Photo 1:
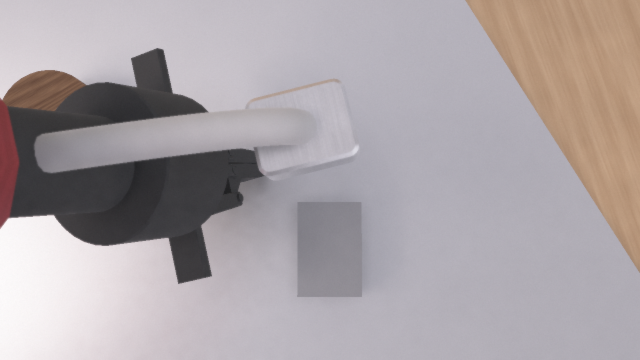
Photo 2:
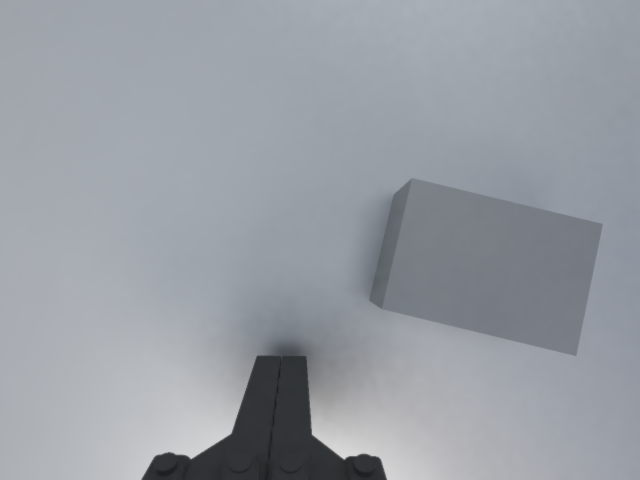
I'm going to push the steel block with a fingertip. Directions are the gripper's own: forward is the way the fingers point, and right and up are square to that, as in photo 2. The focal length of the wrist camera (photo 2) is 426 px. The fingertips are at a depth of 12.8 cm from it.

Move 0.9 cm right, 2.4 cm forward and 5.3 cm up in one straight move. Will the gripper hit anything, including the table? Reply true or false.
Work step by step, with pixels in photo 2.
Path of the gripper's tip: (281, 377) to (313, 184)
Height above the table: 1.2 cm to 1.2 cm
Nothing is in the way.
Answer: false

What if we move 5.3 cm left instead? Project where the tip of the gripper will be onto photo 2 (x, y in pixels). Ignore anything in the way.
(102, 375)

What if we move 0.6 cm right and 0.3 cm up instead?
(303, 369)
